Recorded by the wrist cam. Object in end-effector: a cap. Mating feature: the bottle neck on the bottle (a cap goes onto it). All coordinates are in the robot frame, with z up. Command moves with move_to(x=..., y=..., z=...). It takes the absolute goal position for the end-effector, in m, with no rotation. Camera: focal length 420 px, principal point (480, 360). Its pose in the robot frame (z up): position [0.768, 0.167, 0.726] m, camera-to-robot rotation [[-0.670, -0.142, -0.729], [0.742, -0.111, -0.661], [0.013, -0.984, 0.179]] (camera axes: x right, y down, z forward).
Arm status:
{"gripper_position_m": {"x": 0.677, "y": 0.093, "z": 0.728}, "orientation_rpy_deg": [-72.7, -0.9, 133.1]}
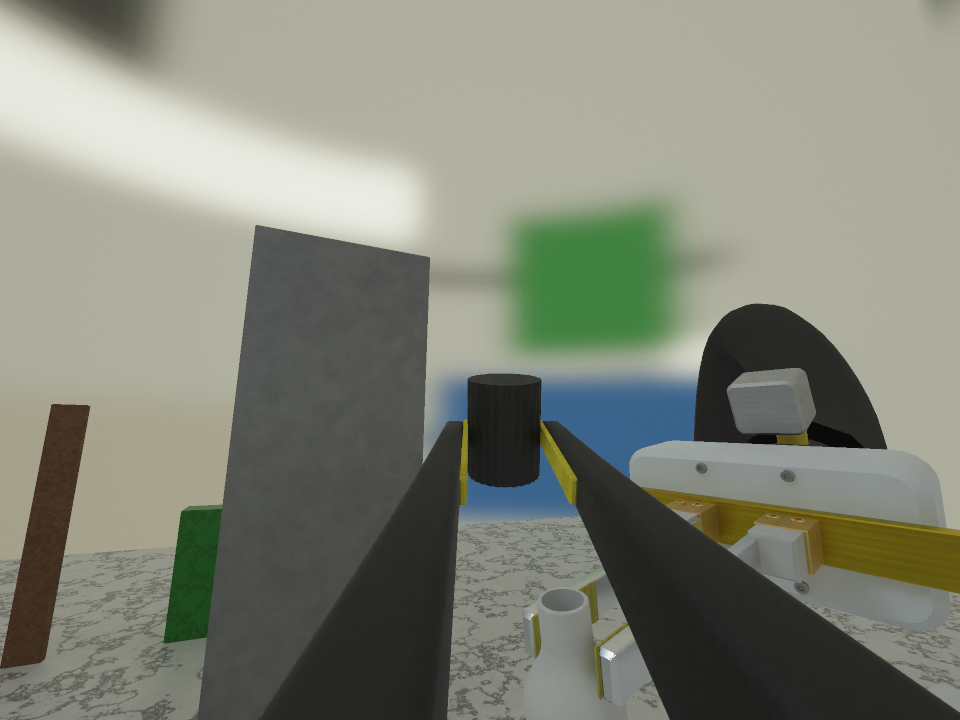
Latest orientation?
[-72.7, -0.9, 133.1]
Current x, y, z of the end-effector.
{"x": 0.677, "y": 0.093, "z": 0.728}
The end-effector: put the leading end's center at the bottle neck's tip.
move_to(x=0.670, y=0.106, z=0.698)
